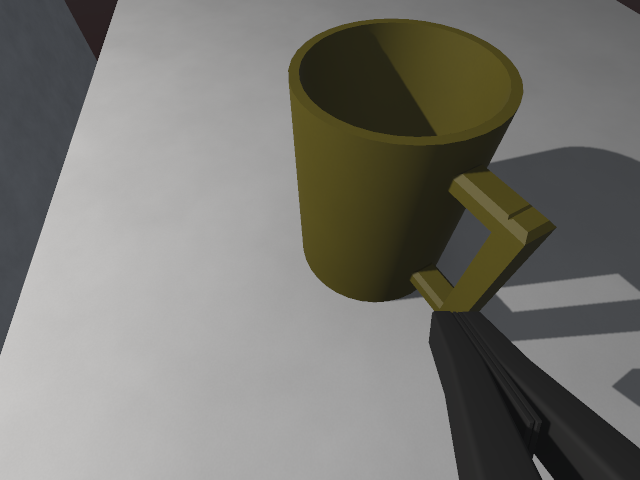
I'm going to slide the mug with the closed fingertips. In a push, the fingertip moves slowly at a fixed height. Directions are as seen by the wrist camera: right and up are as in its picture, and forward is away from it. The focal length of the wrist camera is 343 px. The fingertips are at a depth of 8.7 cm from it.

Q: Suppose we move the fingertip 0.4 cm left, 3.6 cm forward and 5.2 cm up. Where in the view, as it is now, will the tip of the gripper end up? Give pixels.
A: [405, 158]

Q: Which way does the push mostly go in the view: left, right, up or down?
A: up

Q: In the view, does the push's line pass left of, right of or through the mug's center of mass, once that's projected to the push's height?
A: Through it

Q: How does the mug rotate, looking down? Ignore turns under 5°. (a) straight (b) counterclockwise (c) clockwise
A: a

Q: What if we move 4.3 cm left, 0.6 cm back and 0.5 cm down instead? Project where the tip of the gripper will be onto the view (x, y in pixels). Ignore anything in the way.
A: [282, 354]

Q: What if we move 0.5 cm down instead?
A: [454, 348]

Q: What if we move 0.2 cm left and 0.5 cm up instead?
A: [446, 310]

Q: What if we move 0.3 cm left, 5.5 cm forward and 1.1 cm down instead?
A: [395, 320]
